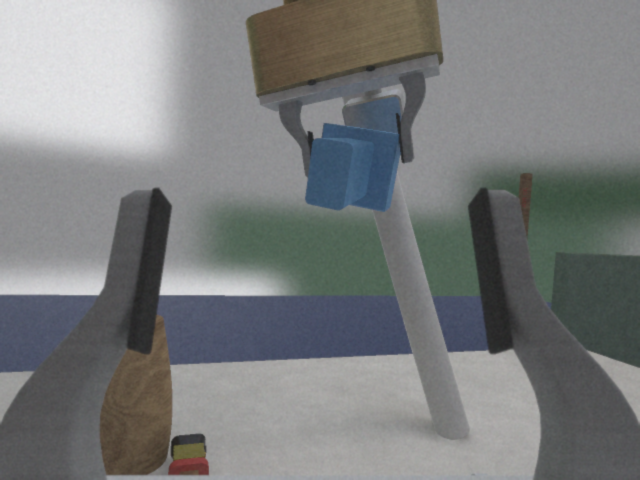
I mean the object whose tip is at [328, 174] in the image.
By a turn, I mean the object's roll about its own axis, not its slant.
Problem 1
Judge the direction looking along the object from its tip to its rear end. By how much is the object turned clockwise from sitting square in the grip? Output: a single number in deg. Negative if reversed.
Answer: 19

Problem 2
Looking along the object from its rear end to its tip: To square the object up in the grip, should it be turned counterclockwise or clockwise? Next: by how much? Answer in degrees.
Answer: 19 deg clockwise

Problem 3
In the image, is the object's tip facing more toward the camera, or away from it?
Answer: Toward
